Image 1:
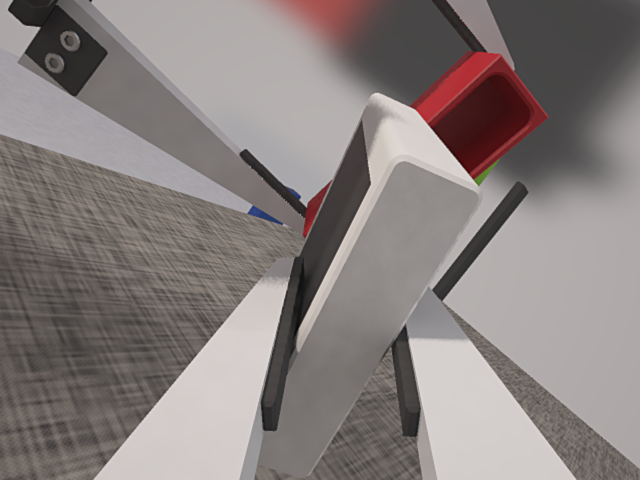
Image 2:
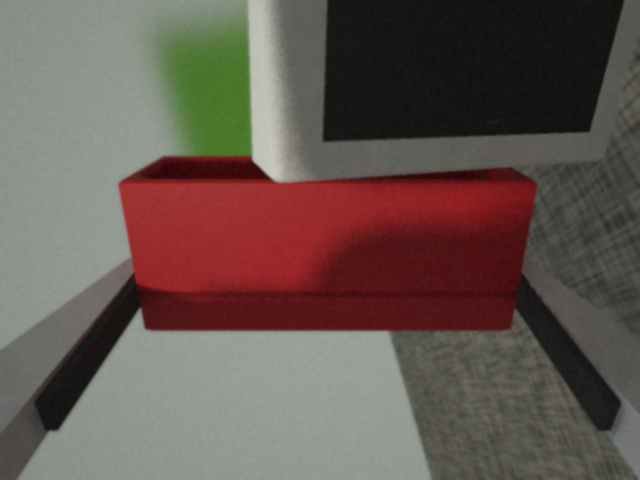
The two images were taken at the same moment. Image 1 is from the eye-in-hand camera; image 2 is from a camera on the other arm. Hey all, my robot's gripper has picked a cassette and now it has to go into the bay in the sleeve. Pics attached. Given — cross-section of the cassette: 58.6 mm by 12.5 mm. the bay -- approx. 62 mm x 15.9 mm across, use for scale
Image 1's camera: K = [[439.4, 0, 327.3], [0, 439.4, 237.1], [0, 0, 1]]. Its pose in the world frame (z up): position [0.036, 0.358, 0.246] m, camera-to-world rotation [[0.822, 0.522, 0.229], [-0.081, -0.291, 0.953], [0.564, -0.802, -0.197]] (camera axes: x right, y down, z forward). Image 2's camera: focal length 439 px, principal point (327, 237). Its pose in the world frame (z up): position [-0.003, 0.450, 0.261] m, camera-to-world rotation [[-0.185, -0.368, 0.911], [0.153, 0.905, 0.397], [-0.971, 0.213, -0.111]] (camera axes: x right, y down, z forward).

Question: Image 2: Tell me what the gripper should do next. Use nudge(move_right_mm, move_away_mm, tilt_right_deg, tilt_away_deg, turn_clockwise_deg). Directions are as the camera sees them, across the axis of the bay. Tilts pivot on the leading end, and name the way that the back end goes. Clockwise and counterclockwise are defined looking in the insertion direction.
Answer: nudge(-19.1, 6.5, -2, 0, 22)

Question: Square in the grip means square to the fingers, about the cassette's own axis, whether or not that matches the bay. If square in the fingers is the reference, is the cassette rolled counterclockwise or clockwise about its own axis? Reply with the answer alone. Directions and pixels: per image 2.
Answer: clockwise

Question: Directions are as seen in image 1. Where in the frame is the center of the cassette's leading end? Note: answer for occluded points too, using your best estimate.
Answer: (345, 207)

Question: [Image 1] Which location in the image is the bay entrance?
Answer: (418, 180)

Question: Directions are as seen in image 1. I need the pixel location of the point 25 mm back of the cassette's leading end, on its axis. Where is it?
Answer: (344, 251)

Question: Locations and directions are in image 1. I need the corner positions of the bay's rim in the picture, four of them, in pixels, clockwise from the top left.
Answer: (313, 236), (499, 68), (537, 117), (353, 272)

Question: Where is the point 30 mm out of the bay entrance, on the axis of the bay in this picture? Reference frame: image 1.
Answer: (445, 225)

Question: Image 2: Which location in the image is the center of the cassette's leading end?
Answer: (442, 161)

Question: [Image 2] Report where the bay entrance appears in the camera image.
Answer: (327, 166)

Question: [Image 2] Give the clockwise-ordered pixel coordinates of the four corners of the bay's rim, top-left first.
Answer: (136, 177), (169, 157), (486, 157), (518, 177)

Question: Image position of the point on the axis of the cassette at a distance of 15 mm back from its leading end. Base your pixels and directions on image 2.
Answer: (456, 59)

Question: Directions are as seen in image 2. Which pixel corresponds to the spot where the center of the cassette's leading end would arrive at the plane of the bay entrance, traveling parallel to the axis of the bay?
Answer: (440, 179)

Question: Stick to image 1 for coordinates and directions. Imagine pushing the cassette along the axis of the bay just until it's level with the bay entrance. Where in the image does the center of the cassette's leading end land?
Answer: (345, 203)
